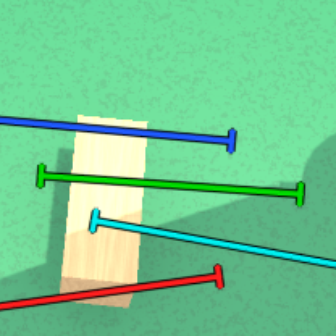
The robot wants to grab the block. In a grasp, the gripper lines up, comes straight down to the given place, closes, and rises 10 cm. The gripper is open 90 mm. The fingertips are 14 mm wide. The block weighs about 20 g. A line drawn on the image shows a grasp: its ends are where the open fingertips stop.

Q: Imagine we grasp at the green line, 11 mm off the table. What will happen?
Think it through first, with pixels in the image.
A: Open fingertips: (41, 175) and (300, 194)
Way in: clear.
The fingers overlap it by 14 mm from their tips.
Width at the pads: 28 mm
Once gripped, the pads press on it head-on.
Weight: about 20 g
Center of mass: (103, 211), 13 mm horizontally from the middle of where it's gripped
The pads can hold that.
Answer: It's held firmly, and lifts cleanly.
